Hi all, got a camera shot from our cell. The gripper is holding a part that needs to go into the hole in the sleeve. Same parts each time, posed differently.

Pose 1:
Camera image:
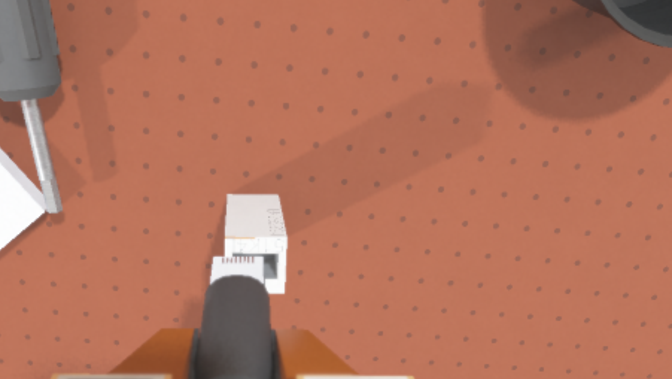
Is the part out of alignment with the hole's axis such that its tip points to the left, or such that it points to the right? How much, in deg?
Right, 1.2°
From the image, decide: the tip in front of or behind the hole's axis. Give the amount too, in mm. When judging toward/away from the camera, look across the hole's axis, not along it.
In front, 5.2 mm
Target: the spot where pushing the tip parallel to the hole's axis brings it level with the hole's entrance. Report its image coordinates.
(238, 247)

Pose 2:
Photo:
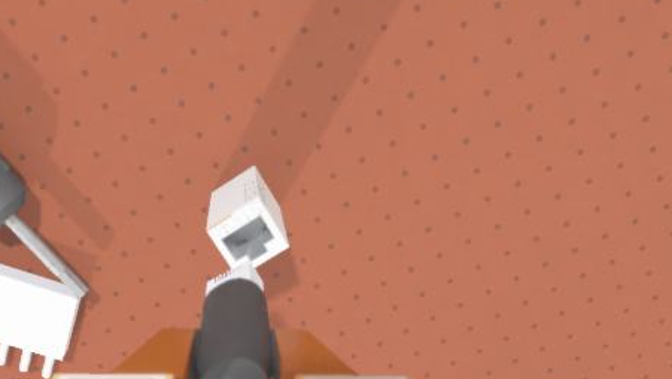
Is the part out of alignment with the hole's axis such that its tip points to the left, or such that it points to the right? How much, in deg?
0.0°
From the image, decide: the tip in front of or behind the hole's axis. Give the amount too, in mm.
Behind, 5.0 mm
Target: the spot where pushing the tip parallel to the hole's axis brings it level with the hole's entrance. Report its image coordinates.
(235, 257)

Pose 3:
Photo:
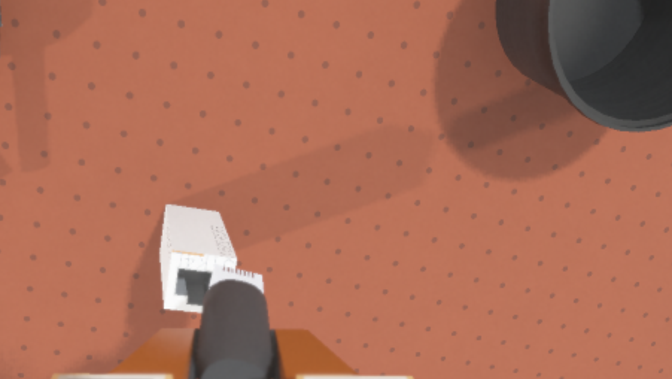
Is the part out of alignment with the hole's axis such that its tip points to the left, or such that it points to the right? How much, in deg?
Right, 6.9°
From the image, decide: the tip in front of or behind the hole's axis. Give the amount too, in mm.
In front, 0.8 mm
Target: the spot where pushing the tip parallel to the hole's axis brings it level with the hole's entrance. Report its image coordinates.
(231, 272)
